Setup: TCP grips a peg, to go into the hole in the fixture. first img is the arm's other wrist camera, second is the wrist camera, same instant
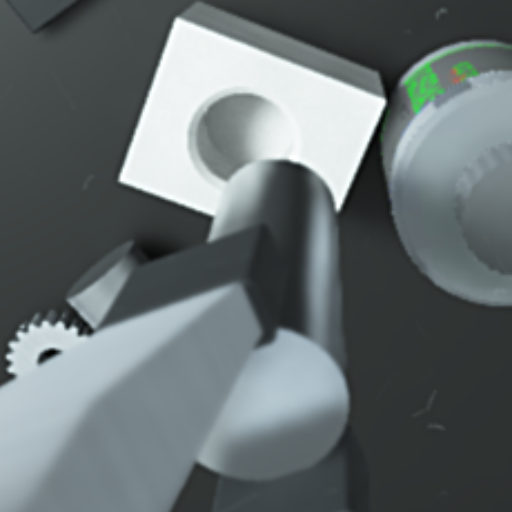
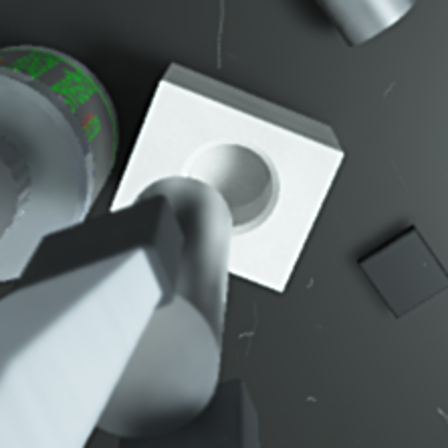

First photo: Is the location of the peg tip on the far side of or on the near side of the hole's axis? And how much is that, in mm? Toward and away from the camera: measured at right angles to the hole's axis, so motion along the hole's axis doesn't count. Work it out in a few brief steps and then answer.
The first photo: tip at (277, 213), hole at (244, 142)
The second photo: tip at (179, 227), hole at (229, 187)
Let g be the gap along the axis, d the offset away from the first photo's camera, and s the offset to the right in the first photo
s ≈ 11.4 mm
In the first photo it looks 12.0 mm out along the axis: 0.29 g + 0.95 d - 0.08 s = 12.0
In the second photo it looks 9.9 mm out along the axis: 0.29 g - 0.94 d - 0.19 s = 9.9
Solving: g = 43.1 mm, d = 0.4 mm
Answer: far side, 0.4 mm

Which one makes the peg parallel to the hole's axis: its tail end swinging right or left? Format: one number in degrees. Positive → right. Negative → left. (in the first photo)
-2

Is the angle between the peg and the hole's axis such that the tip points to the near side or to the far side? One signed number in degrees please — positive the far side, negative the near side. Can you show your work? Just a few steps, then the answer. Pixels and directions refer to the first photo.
Tip at (277, 213)
50 mm back along its center line: (264, 339)
If it were straight, that would be at (259, 327)
The difference has a component of 10.4 px to the far side
At about 5.79 px/mm, that's 10.4 / 5.79 = 1.8 mm
Its tail end leans asin(1.8 / 50) = 2° that way, so its tip points to the near side
Answer: -2

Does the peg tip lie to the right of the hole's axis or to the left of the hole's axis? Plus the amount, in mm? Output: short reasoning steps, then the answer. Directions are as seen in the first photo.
Tip at (277, 213), hole at (244, 142)
Gap along the axis ≈ 42.7 mm
Pushed straight in, it lands at (287, 154)
Its miss has a component of 45.0 px right
Scale that way ≈ 3.93 px/mm
Offset = 45.0 / 3.93 = 11.5 mm
Answer: right, 11.5 mm
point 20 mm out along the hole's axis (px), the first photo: (235, 165)
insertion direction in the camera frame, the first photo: [-0.01, -0.29, 0.96]
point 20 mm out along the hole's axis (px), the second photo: (228, 210)
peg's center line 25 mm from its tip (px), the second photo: (167, 264)
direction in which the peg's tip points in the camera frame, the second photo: [0.03, -0.18, 0.98]
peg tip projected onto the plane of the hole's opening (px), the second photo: (191, 176)

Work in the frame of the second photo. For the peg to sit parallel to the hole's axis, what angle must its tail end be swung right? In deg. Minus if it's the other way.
1

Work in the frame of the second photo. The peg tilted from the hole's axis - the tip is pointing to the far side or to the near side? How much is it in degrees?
far side, 2°

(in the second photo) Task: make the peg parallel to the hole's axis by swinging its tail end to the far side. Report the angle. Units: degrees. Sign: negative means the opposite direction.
2
